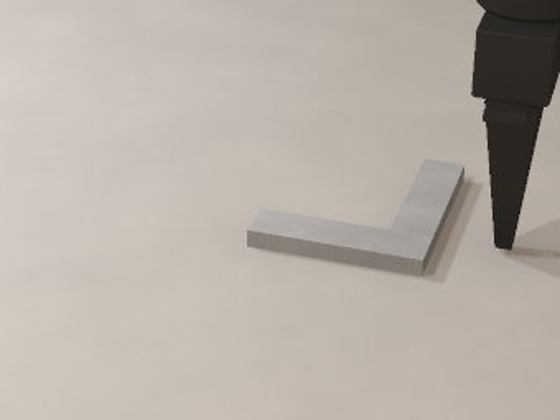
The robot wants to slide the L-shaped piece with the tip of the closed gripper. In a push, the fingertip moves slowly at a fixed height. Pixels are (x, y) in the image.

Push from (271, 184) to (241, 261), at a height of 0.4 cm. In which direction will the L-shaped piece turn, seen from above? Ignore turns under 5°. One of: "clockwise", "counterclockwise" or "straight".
counterclockwise
